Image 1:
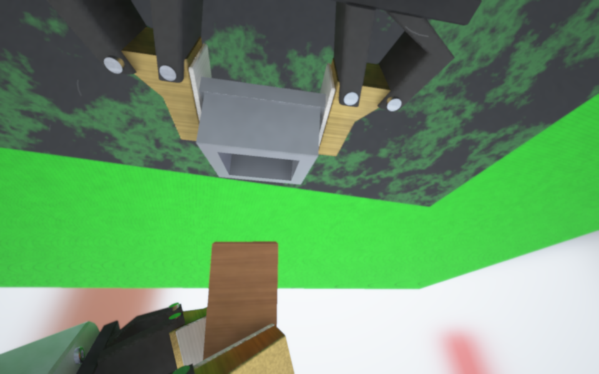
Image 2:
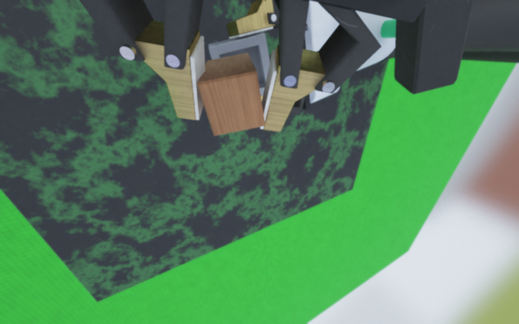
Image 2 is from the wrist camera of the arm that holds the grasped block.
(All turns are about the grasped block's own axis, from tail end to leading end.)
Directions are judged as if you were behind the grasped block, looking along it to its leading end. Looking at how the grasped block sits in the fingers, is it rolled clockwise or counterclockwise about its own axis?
Counterclockwise

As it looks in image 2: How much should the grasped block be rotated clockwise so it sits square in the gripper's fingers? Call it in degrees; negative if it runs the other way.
19

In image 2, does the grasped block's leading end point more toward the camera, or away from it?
Away

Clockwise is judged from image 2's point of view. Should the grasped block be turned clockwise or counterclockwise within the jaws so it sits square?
Clockwise
